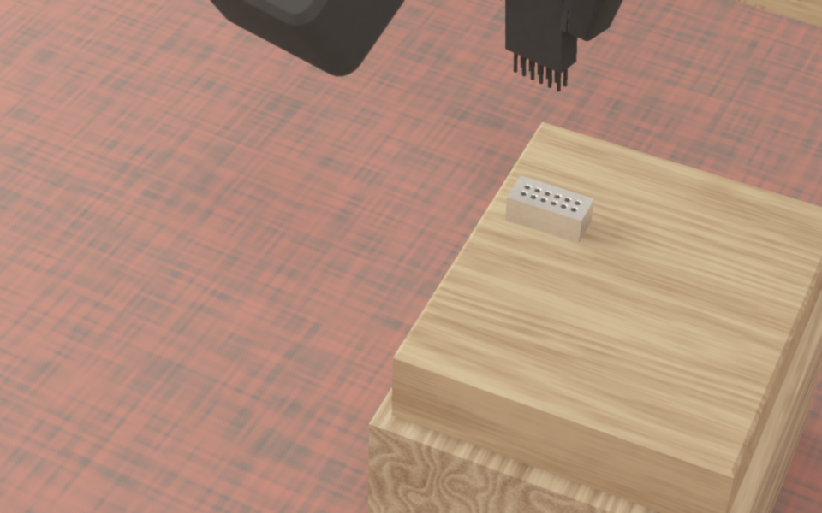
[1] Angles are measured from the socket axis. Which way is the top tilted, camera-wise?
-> Away from the camera.
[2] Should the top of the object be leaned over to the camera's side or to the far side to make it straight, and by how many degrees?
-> To the camera's side, 4 degrees.
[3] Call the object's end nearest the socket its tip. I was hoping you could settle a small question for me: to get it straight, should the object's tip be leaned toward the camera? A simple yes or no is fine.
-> No
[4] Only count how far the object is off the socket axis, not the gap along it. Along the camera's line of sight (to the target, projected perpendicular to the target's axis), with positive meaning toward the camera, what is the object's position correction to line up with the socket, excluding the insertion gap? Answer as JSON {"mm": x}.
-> {"mm": 17.1}
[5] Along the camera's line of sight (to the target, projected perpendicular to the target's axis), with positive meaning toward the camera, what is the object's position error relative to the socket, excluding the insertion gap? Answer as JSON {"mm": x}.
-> {"mm": -17.1}
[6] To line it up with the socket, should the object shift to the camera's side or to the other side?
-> the camera's side
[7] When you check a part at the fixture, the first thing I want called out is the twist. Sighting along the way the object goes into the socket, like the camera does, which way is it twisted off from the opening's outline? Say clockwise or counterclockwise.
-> clockwise
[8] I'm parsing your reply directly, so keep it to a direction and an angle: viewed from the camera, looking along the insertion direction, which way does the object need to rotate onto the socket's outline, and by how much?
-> counterclockwise 16°
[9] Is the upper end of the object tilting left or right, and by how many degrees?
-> Left, 4 degrees
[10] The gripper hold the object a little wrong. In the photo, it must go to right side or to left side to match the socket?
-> Right side
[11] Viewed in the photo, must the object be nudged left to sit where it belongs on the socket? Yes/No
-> No
